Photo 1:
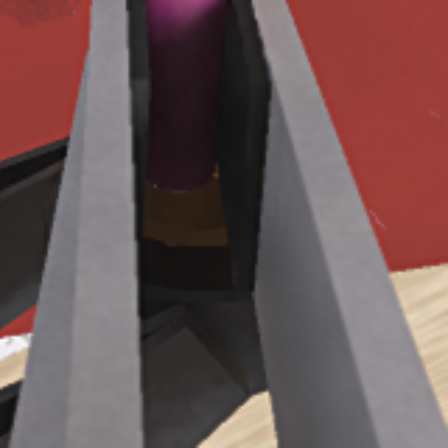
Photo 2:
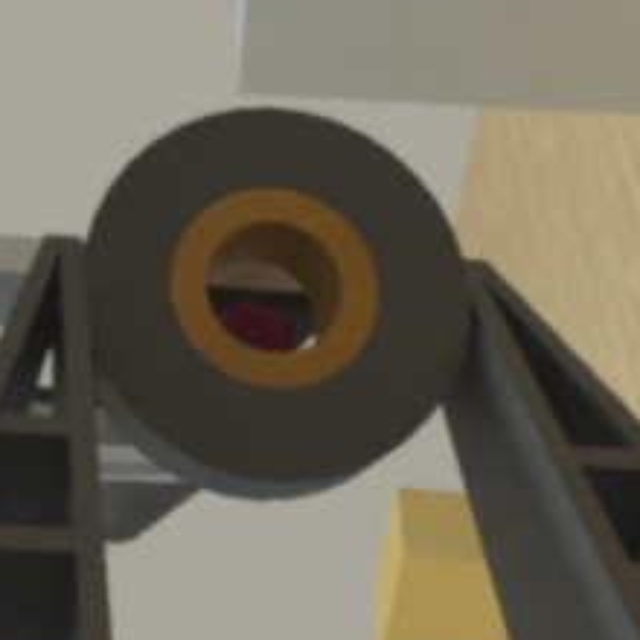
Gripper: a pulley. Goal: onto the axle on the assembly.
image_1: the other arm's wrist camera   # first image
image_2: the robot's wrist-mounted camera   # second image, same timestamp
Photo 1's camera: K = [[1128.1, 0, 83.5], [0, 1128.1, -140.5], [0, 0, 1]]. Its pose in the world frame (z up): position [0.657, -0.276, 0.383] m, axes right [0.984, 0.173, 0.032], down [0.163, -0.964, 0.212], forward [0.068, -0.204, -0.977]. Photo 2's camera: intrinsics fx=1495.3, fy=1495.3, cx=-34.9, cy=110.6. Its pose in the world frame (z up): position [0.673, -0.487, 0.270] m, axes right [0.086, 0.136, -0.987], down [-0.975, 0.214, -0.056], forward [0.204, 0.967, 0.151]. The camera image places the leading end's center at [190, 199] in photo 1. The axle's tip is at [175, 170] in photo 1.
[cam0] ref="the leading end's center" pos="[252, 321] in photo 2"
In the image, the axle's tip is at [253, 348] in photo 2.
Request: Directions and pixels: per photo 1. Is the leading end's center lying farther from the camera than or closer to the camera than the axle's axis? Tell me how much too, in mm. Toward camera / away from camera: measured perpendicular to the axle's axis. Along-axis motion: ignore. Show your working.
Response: Photo 1: leading end at [190, 199], axle at [175, 170]
Photo 2: leading end at [252, 321], axle at [253, 348]
Let g be the gap along the axis, d the offset away from photo 1's camera, and s the offset to the right in photo 1
s ≈ 1.9 mm
In photo 1 it looks 3.2 mm out along the axis: 0.82 g - 0.58 d + 0.01 s = 3.2
In photo 2 it looks 1.9 mm out along the axis: 0.29 g + 0.7 d + 0.65 s = 1.9
Solving: g = 3.5 mm, d = -0.5 mm
Answer: 0.5 mm closer
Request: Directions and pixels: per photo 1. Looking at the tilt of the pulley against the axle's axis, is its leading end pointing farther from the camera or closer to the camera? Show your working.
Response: Leading end at [190, 199]
10 mm back along its center line: [187, 273]
If it were straight, that would be at [186, 269]
The difference has a component of 3.1 px closer to the camera
At about 5.72 px/mm, that's 3.1 / 5.72 = 0.5 mm
Its tail end leans asin(0.5 / 10) = 3° that way, so its leading end points farther from the camera
Answer: Farther
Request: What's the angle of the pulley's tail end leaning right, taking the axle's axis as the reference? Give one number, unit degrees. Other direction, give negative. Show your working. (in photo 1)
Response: Leading end at [190, 199]
10 mm back along its center line: [187, 273]
If it were straight, that would be at [186, 269]
The difference has a component of 1.2 px right
At about 8.45 px/mm, that's 1.2 / 8.45 = 0.1 mm
Its tail end leans asin(0.1 / 10) = 1° that way, so its leading end points left
Answer: 1
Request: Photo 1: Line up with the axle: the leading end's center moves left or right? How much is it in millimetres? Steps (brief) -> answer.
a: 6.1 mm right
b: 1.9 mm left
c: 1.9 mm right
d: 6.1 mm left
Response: Leading end at [190, 199], axle at [175, 170]
Gap along the axis ≈ 3.5 mm
Pushed straight on, it lands at [191, 174]
Its miss has a component of 16.8 px right
Scale that way ≈ 8.71 px/mm
Offset = 16.8 / 8.71 = 1.9 mm
Answer: b
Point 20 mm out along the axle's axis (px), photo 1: [167, 308]
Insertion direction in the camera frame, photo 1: [0.02, -0.94, -0.34]
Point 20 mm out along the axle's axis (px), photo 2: [298, 299]
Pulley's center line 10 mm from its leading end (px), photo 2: [268, 295]
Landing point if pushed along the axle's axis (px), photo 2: [245, 329]
